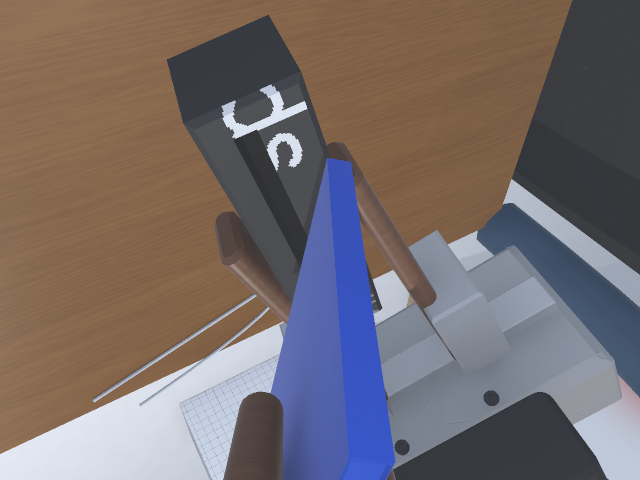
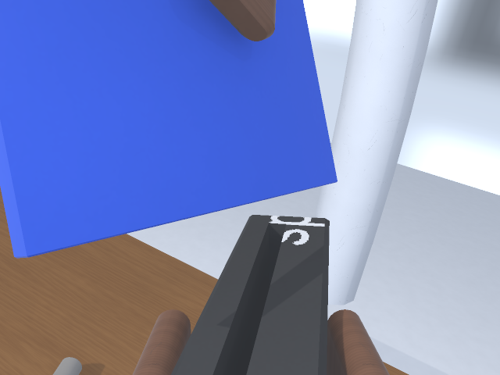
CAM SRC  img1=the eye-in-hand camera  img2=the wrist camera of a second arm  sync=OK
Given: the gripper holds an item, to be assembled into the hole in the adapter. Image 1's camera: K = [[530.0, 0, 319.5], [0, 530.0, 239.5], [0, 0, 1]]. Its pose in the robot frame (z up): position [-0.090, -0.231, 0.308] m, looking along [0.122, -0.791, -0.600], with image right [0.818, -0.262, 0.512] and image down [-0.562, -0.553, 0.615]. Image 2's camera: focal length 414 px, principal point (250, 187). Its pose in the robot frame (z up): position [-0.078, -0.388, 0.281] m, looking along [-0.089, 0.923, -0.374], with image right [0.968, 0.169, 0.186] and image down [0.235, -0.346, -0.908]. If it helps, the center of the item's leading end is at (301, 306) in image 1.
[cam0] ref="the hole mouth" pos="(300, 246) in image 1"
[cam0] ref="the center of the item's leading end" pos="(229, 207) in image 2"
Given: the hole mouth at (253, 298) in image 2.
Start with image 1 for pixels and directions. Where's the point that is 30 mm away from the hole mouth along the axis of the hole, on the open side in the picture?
(345, 357)

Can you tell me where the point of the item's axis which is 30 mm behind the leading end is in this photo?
(300, 436)

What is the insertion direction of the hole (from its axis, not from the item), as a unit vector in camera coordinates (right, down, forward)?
[-0.31, -0.70, 0.64]

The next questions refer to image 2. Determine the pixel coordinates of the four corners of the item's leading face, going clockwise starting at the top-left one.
(14, 258), (322, 184), (337, 182), (27, 257)

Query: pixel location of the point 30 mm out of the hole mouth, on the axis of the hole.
(249, 135)

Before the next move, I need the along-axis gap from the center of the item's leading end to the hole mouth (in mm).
16.6 mm

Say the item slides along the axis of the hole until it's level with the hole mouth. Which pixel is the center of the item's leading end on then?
(233, 290)

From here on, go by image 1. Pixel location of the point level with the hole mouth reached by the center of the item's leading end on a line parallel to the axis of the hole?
(280, 248)

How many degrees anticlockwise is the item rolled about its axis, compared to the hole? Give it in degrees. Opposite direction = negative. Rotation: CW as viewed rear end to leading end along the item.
-29

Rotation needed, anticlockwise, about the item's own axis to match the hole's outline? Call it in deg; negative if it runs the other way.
29

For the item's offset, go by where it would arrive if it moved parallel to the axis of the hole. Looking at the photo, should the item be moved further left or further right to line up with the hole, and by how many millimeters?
Further right, 4.5 mm

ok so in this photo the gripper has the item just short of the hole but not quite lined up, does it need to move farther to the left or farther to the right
farther to the right

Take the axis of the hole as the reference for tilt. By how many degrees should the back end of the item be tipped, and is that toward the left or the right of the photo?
14°, toward the right.

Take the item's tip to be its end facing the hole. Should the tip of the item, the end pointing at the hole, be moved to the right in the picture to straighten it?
No

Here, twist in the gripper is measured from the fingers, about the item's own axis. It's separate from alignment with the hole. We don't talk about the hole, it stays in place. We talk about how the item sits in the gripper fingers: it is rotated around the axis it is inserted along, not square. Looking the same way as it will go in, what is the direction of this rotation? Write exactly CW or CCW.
CW

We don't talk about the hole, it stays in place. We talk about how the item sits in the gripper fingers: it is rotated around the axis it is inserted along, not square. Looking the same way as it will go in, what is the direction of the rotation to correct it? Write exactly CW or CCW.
CCW

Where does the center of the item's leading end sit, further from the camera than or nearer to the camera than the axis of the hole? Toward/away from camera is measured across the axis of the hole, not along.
nearer

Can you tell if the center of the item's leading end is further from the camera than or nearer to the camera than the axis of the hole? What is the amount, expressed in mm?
nearer, 1.9 mm

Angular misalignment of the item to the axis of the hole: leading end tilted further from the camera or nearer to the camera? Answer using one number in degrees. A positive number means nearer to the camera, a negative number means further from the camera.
-15

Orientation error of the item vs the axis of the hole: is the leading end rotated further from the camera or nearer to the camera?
further

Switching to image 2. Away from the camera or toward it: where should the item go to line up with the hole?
Toward it

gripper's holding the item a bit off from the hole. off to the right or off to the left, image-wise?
to the left

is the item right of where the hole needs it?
no
